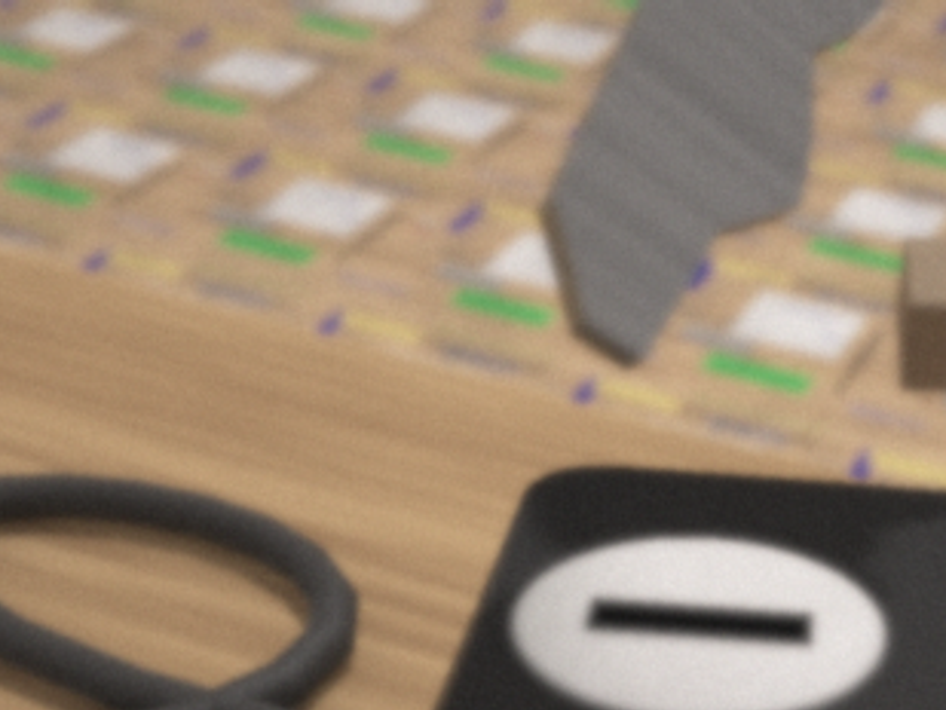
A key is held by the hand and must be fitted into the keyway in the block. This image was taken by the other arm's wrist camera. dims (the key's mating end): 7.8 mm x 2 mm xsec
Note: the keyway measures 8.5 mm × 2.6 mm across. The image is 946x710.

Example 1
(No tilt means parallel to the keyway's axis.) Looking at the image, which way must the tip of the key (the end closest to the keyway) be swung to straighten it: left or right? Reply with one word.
right
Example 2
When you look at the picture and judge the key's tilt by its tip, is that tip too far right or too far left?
The tip is too far left.
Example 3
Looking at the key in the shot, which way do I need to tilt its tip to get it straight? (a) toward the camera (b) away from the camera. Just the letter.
b
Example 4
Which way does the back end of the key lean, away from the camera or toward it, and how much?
Away from the camera, 41 degrees.
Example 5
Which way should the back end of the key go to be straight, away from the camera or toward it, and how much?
Toward the camera, 41 degrees.
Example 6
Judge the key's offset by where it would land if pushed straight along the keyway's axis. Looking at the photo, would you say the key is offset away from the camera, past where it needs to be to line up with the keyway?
Yes
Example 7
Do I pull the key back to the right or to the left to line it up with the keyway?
right
